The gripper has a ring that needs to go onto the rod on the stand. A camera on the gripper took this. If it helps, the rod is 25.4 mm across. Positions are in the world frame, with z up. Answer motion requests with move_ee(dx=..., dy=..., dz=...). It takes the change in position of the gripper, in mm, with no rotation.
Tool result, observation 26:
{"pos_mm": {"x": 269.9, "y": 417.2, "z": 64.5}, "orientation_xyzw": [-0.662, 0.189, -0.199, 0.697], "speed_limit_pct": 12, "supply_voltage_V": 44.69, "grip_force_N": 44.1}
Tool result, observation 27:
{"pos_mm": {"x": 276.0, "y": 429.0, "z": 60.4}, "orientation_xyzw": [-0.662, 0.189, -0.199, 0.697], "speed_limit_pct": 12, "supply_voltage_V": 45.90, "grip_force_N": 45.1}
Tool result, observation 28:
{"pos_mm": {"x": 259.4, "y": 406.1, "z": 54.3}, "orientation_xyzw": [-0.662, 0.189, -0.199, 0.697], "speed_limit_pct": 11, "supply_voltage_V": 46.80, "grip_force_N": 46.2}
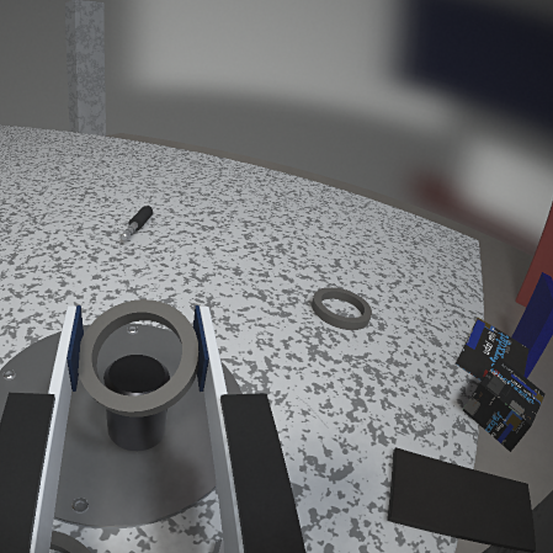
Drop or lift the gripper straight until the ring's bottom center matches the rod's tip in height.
move_ee(dx=0.0, dy=0.0, dz=-9.6)
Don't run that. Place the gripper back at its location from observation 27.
move_ee(dx=16.6, dy=22.9, dz=6.1)
